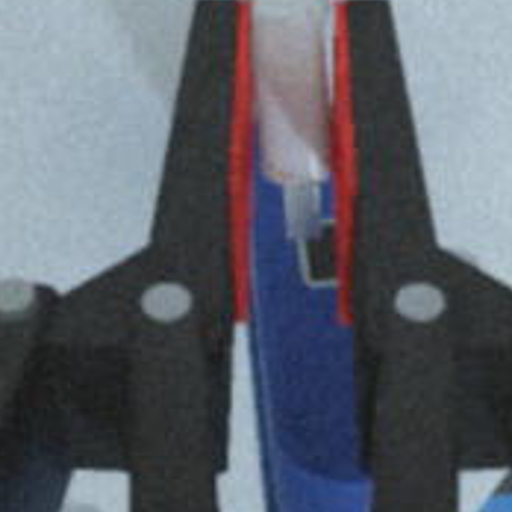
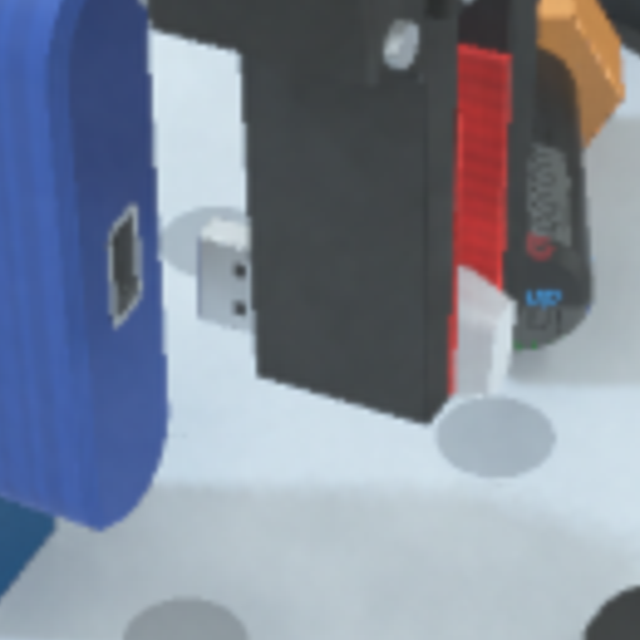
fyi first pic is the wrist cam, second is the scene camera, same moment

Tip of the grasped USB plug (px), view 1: (304, 212)
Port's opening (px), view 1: (323, 251)
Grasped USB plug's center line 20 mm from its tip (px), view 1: (294, 105)
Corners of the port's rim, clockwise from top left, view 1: (301, 225), (335, 223), (346, 279), (310, 282)
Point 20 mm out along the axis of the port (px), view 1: (324, 151)
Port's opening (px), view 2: (124, 266)
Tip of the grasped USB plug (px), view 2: (204, 268)
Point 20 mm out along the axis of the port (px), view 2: (270, 315)
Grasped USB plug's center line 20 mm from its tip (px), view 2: (357, 309)
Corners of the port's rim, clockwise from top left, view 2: (132, 210), (137, 295), (116, 320), (110, 236)
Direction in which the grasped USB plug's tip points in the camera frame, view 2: [-0.92, -0.31, 0.24]
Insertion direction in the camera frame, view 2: [-0.89, -0.36, 0.28]
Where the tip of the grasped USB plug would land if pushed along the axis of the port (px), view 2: (136, 245)
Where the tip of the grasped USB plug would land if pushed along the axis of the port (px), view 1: (304, 257)

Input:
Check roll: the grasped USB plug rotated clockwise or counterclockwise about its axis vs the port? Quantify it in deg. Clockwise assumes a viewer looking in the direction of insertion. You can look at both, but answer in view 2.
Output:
5 degrees clockwise

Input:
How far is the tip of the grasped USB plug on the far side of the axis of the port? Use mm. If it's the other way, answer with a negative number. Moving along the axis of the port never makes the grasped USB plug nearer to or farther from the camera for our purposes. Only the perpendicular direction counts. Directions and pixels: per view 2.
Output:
1.5

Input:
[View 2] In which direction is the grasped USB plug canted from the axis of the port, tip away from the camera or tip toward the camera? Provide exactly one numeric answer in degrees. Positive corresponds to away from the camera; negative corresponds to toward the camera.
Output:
-3

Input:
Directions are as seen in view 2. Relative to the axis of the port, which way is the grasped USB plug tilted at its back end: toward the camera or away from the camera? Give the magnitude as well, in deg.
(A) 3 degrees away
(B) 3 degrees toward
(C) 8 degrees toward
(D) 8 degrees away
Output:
A

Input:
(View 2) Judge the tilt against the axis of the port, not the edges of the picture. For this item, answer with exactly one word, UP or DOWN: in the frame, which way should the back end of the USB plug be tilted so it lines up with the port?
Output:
DOWN

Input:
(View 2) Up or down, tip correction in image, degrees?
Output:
Up 3°

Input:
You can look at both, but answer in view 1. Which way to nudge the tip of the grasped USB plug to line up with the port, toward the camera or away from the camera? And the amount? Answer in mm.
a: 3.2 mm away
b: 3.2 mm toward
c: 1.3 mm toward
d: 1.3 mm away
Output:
d
